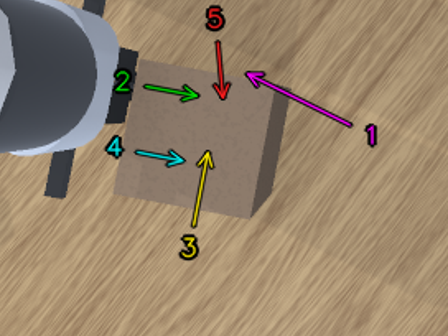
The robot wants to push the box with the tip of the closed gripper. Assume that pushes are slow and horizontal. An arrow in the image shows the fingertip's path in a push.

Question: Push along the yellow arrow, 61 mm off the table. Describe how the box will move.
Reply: It slides along with almost no turn.

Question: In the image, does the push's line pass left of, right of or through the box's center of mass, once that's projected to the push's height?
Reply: Through it

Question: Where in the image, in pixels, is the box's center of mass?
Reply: [213, 134]

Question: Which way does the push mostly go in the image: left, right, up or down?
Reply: up

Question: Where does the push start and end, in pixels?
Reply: From [193, 225] to [207, 153]
